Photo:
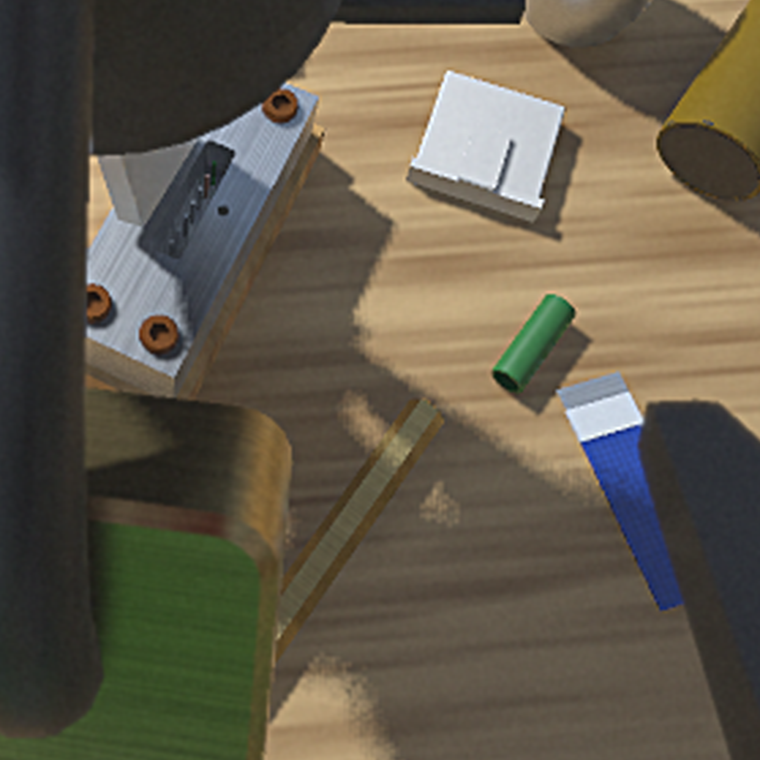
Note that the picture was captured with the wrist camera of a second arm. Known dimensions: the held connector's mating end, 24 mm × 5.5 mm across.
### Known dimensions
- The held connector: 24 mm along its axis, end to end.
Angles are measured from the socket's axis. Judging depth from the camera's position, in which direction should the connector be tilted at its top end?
Toward the camera's position

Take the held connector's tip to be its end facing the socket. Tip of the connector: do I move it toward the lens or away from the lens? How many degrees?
Away from the lens, 13.4°

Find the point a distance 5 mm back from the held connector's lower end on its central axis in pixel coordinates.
[155, 156]

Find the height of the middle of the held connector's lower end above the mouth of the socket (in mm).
3.3 mm

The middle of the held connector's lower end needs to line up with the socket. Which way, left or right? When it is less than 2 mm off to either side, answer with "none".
Right

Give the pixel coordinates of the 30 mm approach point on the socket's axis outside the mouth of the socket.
[198, 111]

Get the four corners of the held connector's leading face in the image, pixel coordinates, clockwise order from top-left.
[177, 124], [203, 130], [144, 228], [116, 220]

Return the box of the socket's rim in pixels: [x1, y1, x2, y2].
[148, 138, 237, 260]

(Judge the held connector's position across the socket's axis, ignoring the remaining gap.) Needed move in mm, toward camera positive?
2.6 mm

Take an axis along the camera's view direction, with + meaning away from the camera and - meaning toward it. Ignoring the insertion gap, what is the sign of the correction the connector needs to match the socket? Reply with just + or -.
-

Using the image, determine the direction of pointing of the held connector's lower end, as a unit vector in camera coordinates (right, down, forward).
[0.23, 0.68, 0.70]

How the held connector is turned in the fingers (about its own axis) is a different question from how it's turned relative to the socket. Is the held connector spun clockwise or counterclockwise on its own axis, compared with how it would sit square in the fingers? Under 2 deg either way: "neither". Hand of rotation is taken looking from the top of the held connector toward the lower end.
Clockwise

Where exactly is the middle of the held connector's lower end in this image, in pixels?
[161, 174]

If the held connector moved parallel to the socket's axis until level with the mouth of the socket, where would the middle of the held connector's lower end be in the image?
[160, 183]

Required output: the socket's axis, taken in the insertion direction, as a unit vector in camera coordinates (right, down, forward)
[0.03, 0.50, 0.87]
